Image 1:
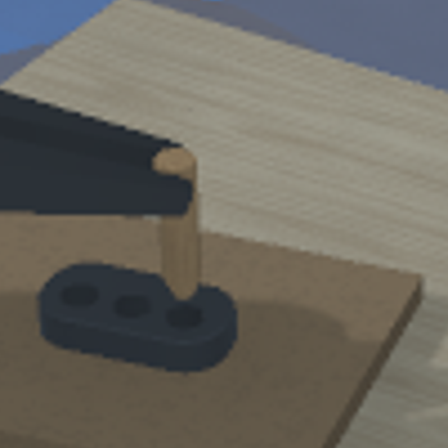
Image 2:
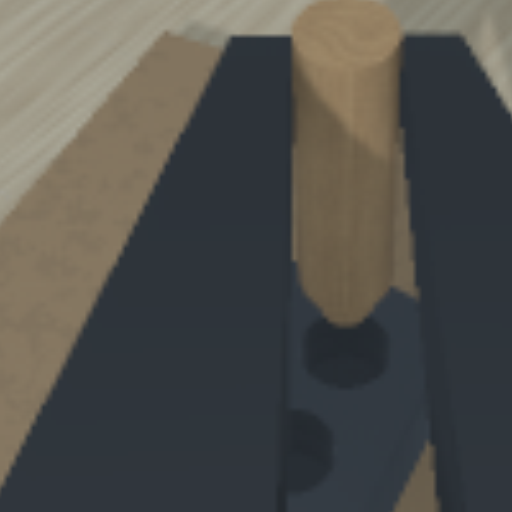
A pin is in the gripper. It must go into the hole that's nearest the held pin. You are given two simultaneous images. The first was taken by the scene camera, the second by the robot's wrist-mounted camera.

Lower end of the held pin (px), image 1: (183, 293)
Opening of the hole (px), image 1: (184, 317)
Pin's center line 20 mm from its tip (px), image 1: (179, 226)
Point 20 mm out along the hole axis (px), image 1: (181, 250)
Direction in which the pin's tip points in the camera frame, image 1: [-0.06, 0.79, 0.61]
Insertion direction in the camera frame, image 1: [-0.07, 0.79, 0.60]
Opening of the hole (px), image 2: (345, 349)
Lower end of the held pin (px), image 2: (345, 308)
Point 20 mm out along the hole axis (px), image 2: (346, 227)
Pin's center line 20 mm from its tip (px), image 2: (346, 179)
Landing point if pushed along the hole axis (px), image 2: (345, 349)
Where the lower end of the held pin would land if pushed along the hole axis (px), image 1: (184, 317)

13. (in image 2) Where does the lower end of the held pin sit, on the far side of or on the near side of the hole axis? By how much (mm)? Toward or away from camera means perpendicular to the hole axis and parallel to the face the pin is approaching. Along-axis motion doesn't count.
0.0 mm

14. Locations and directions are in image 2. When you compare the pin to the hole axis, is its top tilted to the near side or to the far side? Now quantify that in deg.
0 degrees
